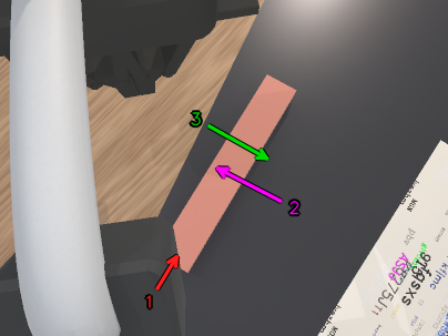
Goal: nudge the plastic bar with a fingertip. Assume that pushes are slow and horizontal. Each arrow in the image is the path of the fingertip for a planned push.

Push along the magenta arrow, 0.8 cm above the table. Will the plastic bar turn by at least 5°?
Yes
